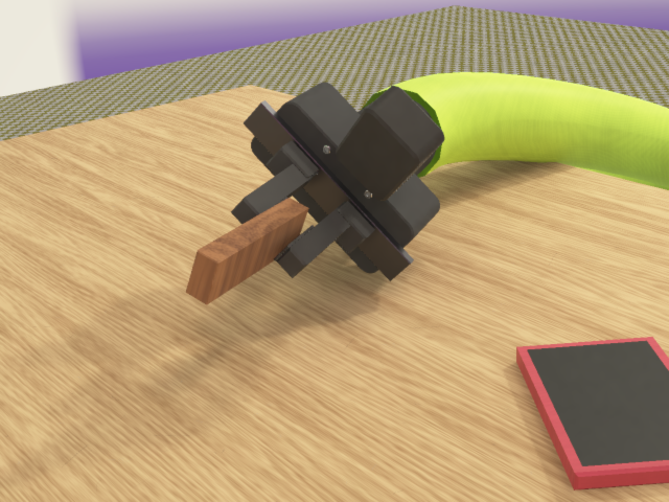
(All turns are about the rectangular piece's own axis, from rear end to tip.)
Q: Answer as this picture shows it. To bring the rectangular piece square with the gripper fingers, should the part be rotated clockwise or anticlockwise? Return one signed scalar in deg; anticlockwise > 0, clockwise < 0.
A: -23
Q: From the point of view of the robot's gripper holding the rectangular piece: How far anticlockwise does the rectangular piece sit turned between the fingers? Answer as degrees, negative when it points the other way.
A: -23
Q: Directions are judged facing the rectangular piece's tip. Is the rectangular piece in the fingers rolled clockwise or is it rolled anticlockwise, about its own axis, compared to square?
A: anticlockwise
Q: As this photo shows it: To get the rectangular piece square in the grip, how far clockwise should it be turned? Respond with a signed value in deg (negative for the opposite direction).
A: 23
